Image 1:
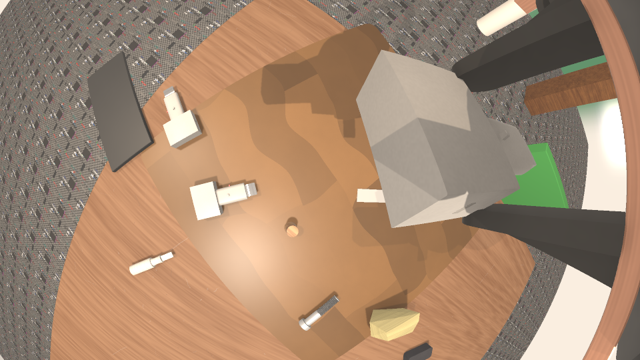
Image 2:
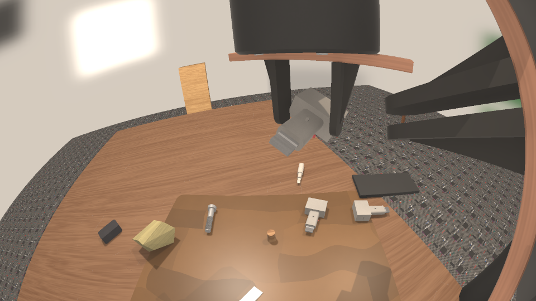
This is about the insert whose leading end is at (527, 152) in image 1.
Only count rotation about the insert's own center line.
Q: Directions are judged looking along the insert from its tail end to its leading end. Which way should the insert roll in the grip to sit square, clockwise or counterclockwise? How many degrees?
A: 26.1 deg clockwise
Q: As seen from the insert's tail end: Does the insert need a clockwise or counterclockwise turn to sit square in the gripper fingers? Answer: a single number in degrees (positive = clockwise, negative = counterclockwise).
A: 26.1
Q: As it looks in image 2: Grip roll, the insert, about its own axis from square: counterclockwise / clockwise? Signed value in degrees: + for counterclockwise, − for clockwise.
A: -26.1
